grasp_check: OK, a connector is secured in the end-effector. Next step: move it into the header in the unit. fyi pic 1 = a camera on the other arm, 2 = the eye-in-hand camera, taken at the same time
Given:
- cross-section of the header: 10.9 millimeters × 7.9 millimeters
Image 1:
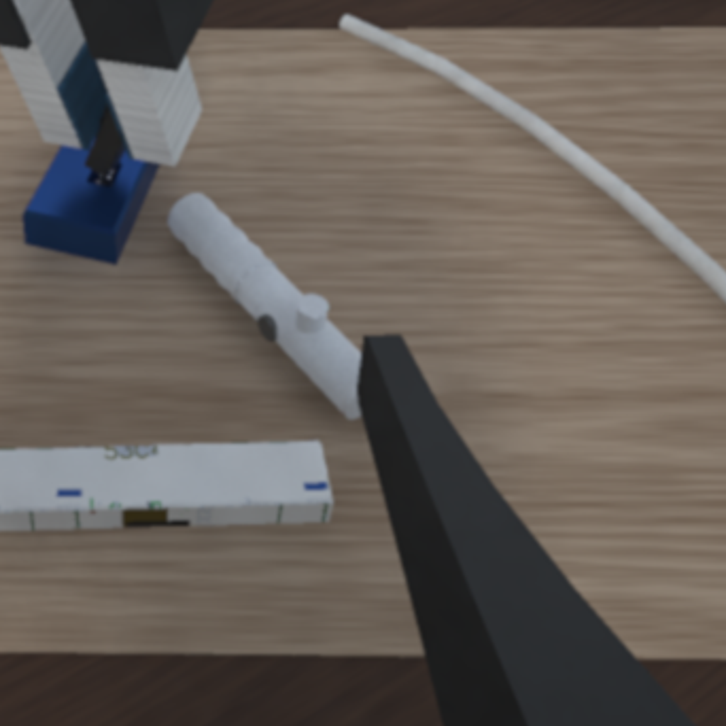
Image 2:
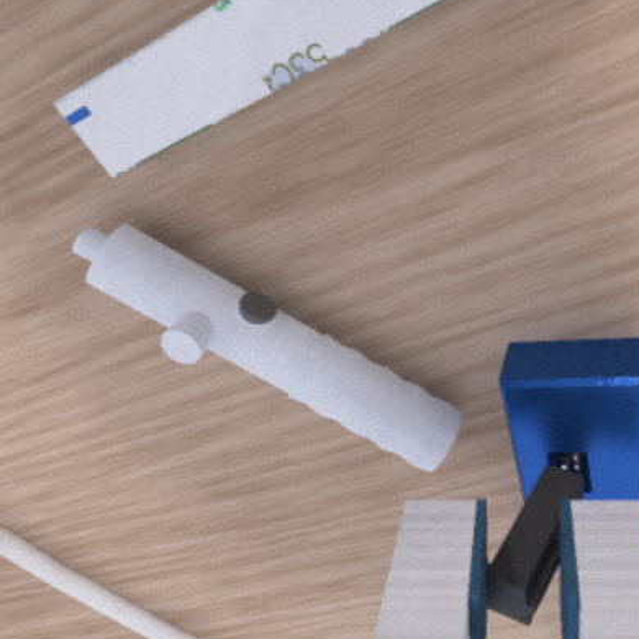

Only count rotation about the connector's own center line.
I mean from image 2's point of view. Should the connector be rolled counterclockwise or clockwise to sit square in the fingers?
clockwise
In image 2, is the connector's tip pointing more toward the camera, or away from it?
away
